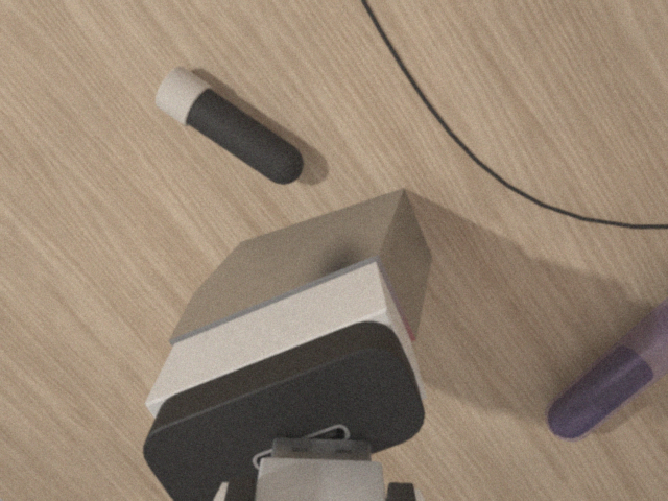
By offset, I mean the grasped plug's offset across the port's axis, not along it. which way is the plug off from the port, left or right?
right
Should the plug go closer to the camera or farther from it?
Farther
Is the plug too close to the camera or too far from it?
Too close
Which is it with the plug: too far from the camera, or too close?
Too close to the camera, 3.1 mm.
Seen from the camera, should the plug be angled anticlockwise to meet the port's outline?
Yes
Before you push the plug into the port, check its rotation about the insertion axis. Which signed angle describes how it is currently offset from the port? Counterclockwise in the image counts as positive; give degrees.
-26°
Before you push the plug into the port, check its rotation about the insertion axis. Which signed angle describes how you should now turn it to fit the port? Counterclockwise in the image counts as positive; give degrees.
+26°
